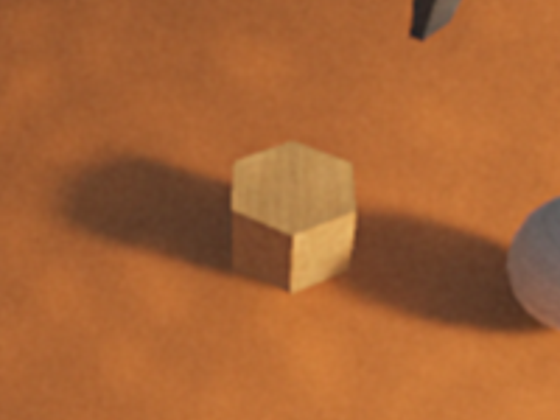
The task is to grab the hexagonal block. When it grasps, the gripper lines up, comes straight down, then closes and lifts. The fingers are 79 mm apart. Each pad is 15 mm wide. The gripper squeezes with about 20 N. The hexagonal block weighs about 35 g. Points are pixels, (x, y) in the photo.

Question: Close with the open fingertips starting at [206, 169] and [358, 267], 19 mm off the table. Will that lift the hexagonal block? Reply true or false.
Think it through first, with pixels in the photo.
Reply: Way in: clear.
The fingers overlap it by 13 mm from their tips.
Width at the pads: 50 mm
Once gripped, the pads press on it about 10° from head-on.
Weight: about 35 g
Center of mass: [291, 216], 6 mm horizontally from the middle of where it's gripped
The pads can hold that.
Answer: true
